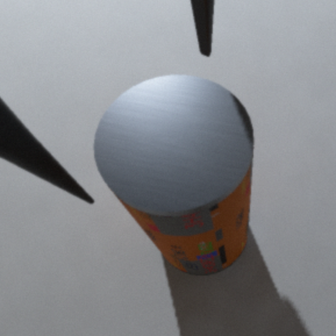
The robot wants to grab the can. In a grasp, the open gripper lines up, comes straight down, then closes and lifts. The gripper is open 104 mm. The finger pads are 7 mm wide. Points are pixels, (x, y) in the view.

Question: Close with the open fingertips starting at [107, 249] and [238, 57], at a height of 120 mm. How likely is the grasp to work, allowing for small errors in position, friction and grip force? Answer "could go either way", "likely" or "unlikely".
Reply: could go either way
